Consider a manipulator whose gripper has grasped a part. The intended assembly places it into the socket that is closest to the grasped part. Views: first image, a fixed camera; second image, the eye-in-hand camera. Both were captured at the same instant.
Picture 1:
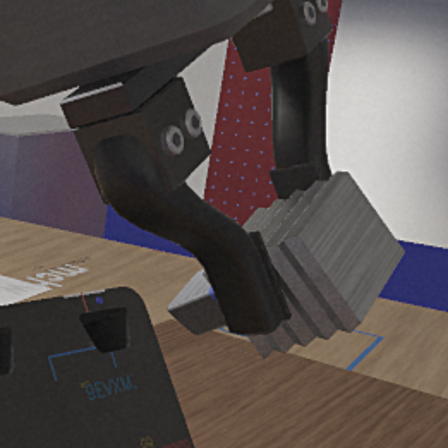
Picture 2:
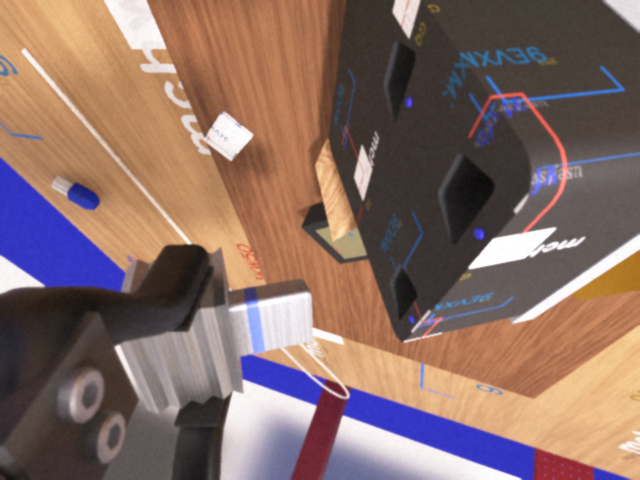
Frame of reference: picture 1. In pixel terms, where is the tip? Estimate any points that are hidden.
(193, 307)
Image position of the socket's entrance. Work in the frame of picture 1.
(109, 330)
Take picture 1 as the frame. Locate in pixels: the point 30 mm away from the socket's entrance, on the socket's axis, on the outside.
(192, 296)
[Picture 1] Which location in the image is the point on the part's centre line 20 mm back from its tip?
(257, 281)
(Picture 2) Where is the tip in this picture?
(307, 305)
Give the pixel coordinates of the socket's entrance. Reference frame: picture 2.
(401, 290)
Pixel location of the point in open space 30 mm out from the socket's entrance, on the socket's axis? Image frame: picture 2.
(299, 311)
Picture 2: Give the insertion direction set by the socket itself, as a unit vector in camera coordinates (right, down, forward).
[0.97, -0.16, 0.19]
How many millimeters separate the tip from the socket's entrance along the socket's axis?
26.9 mm
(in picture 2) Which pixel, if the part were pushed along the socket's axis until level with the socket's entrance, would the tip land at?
(396, 287)
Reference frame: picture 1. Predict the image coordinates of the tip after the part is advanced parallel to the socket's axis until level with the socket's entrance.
(119, 336)
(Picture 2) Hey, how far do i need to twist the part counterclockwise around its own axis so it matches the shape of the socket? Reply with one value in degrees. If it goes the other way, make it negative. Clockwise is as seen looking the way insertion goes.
-26
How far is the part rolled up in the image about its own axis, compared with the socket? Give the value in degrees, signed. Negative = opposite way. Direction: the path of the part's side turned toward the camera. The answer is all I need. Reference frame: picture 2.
+26
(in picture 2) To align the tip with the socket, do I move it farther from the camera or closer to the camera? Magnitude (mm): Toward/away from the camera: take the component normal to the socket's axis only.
3.6 mm closer
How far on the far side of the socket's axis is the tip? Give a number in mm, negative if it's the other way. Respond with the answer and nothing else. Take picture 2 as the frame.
+3.6
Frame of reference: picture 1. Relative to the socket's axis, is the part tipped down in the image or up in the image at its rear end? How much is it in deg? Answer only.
0 degrees
